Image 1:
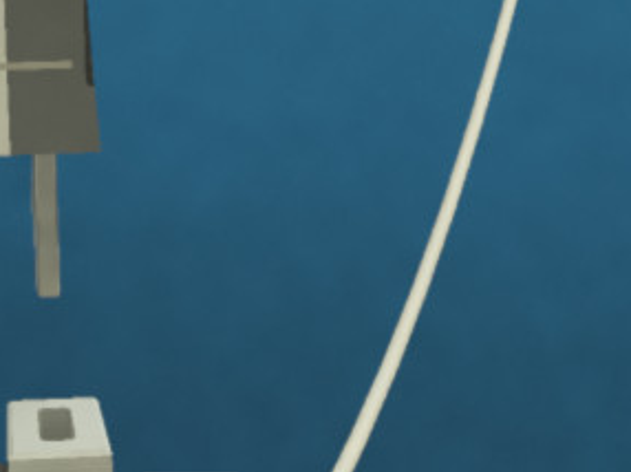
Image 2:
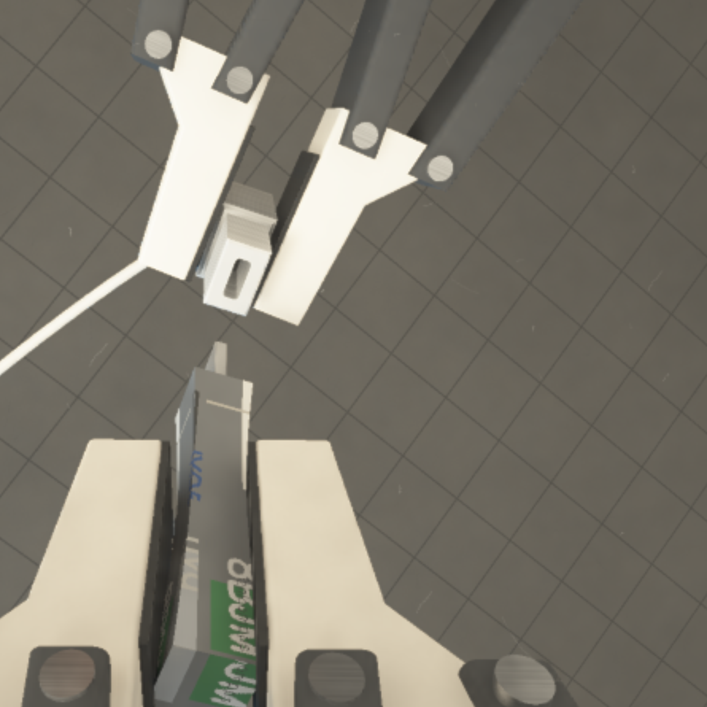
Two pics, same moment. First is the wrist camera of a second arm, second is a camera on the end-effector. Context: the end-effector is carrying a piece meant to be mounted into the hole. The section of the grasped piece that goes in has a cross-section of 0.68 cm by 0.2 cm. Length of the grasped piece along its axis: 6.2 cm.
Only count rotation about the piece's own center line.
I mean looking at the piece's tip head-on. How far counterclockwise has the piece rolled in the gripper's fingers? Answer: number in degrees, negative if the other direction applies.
18
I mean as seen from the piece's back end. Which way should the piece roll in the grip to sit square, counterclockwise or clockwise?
counterclockwise
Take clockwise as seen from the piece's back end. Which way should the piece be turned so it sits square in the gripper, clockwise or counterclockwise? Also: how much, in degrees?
counterclockwise, 18 degrees
